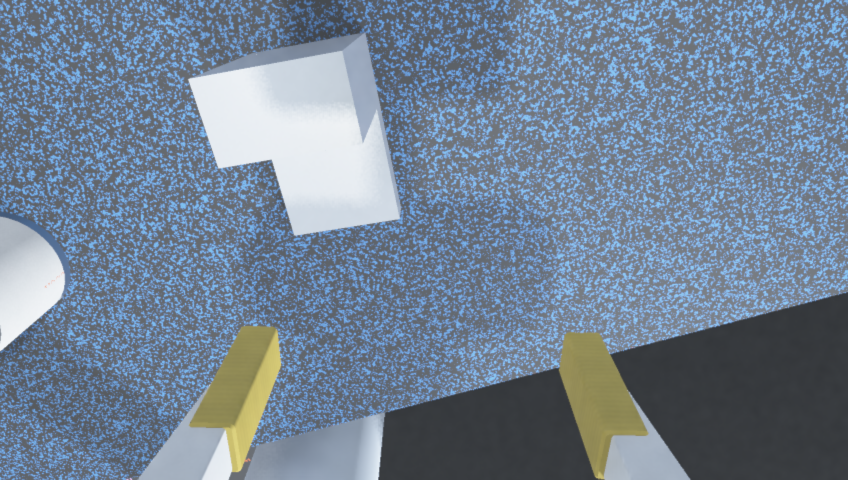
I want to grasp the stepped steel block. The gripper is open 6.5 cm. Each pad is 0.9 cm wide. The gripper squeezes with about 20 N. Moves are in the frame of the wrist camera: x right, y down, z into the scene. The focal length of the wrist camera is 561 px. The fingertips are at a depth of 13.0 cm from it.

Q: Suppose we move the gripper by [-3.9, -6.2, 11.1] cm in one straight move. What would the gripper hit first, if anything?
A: Nothing

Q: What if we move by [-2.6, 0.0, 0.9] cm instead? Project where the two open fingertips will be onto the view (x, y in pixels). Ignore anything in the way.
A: [183, 339] and [446, 345]

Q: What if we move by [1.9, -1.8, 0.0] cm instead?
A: [360, 270] and [641, 275]

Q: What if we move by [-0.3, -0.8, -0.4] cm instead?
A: [260, 312] and [550, 318]
